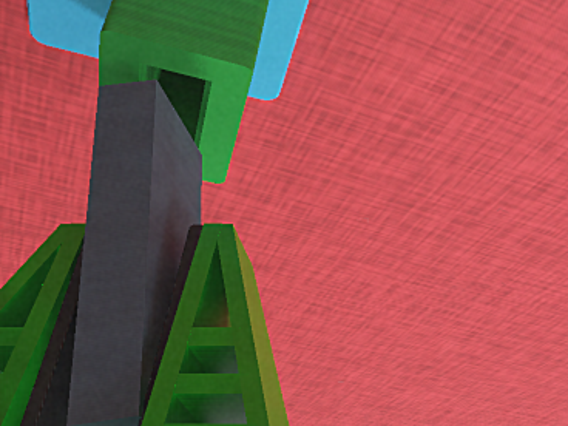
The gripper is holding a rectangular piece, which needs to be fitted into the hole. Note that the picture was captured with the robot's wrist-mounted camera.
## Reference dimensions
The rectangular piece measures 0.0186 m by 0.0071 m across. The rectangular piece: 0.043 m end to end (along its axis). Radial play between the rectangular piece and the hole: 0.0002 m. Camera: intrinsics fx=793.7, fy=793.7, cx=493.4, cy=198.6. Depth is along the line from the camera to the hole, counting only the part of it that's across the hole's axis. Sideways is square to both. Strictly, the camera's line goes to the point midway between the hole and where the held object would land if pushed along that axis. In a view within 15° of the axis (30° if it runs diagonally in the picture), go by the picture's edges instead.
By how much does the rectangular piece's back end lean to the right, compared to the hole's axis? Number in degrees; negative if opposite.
10.1

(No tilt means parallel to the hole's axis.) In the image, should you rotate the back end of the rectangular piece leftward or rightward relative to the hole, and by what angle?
Leftward, 10.1°

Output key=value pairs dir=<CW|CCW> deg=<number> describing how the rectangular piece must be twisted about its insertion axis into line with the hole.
dir=CW deg=23.0

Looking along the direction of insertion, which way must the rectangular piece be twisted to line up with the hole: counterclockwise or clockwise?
clockwise

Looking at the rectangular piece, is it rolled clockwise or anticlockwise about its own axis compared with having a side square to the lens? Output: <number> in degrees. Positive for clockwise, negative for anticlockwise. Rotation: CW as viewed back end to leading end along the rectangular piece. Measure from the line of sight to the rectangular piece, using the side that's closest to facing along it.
-21.2

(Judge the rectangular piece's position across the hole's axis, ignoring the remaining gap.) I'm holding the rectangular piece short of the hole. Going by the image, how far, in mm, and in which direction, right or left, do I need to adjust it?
1.7 mm, right

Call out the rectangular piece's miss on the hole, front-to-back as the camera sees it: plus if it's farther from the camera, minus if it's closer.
-3.2 mm
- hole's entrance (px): (169, 116)
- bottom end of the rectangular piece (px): (154, 123)
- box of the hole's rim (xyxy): [138, 68, 204, 158]
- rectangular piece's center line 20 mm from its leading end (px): (147, 256)
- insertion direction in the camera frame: [0.00, -0.84, 0.54]
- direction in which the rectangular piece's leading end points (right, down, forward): [-0.15, -0.87, 0.46]
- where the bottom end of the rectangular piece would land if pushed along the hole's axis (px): (161, 100)
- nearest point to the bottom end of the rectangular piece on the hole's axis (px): (163, 139)
